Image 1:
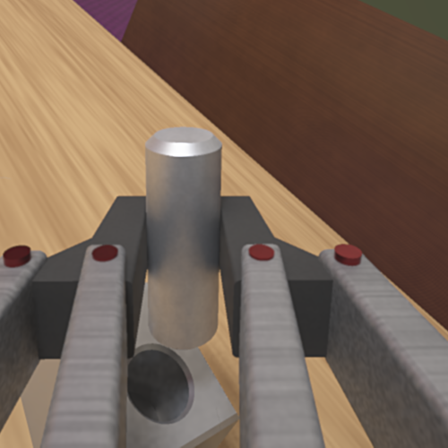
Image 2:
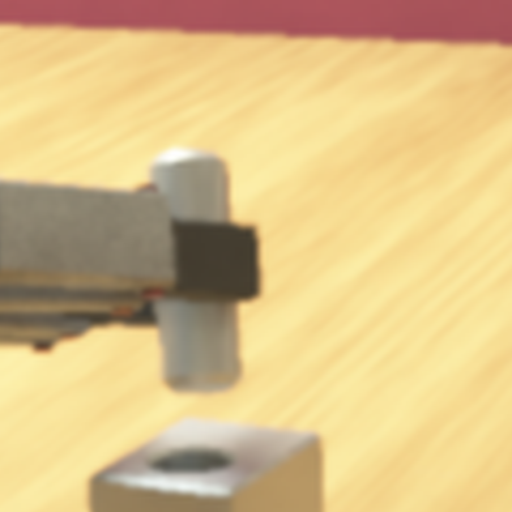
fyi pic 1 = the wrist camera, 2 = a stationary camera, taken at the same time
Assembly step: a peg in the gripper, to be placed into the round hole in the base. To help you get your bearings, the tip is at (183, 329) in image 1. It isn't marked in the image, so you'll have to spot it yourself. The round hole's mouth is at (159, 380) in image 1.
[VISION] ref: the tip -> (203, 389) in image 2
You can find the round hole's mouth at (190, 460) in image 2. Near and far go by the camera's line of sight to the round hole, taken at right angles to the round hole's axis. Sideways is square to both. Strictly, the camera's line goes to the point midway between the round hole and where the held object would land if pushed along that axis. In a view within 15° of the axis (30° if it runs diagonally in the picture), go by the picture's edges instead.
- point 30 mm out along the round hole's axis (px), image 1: (211, 298)
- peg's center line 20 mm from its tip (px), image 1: (183, 255)
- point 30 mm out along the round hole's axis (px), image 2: (184, 320)
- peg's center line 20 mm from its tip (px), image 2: (196, 295)
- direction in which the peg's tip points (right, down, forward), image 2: [0.08, 0.98, -0.16]
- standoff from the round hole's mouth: 14.7 mm
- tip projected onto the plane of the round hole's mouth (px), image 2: (205, 457)
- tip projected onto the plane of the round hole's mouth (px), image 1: (159, 366)
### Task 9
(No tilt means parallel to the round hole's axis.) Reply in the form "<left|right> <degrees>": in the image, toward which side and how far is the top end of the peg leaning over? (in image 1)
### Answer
left 26
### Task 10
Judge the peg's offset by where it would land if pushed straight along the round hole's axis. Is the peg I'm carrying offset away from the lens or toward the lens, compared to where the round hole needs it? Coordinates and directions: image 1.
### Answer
It's offset away from the lens.
